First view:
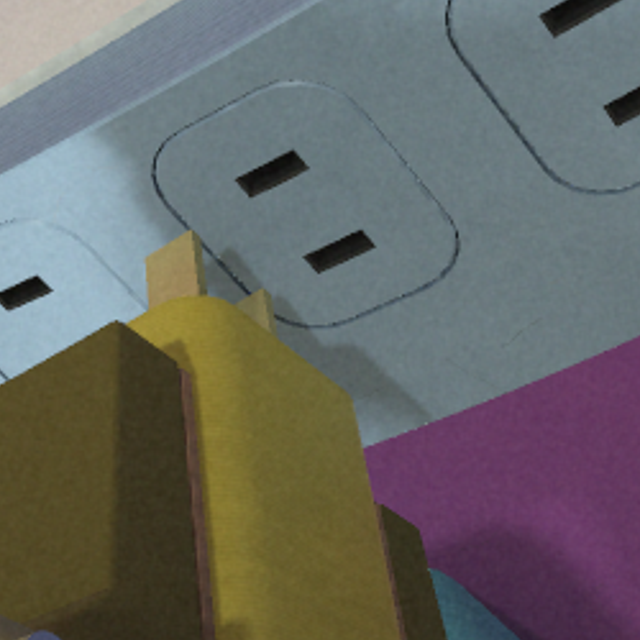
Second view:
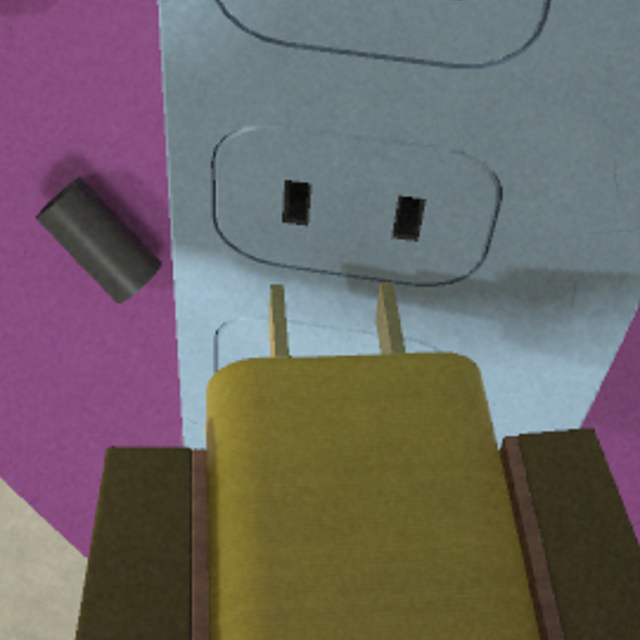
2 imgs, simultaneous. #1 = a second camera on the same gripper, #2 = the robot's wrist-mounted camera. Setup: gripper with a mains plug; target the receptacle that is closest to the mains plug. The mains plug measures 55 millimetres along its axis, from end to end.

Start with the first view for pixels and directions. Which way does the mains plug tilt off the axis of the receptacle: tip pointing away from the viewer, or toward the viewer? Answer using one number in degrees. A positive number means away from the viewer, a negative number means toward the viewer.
-1

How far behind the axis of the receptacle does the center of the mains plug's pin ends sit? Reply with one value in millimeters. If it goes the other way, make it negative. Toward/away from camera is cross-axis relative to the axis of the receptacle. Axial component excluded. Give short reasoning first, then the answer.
The first view: tip at (208, 274), receptacle at (306, 213)
The second view: tip at (329, 299), receptacle at (352, 211)
Let g be the gap along the axis, d the offset away from the first view's camera, and s the offset to the right in the first view
s ≈ -8.7 mm
In the first view it looks 8.4 mm out along the axis: 0.65 g + 0.76 d + 0.04 s = 8.4
In the second view it looks -0.8 mm across the axis (right is positive): 0.71 d + 0.71 s = -0.8
Solving: g = 4.6 mm, d = 7.6 mm
So: +7.6

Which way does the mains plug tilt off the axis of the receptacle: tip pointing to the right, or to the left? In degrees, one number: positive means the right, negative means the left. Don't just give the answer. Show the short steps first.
Tip at (208, 274)
30 mm back along its center line: (236, 501)
If it were straight, that would be at (145, 485)
The difference has a component of 91.9 px to the right
At about 10.87 px/mm, that's 91.9 / 10.87 = 8.5 mm
Its back end leans asin(8.5 / 30) = 16° that way, so its tip points to the left
So: -16

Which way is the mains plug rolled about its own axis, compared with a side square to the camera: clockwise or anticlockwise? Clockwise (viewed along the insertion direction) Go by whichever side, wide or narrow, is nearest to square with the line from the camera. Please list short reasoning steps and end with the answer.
Across its tip, its midline runs from (186, 287) to (231, 260)
Square to the camera, that would run from (179, 277) to (237, 270)
So it's rolled about 33° anticlockwise
So: anticlockwise
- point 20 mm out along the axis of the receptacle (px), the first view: (279, 344)
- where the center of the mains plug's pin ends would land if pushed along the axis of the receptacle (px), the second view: (335, 268)
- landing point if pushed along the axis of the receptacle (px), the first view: (216, 246)

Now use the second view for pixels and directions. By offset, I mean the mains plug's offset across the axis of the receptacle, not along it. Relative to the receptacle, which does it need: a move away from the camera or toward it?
toward

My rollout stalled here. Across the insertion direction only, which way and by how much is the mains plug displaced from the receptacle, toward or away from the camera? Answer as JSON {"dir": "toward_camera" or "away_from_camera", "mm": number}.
{"dir": "away_from_camera", "mm": 11.5}
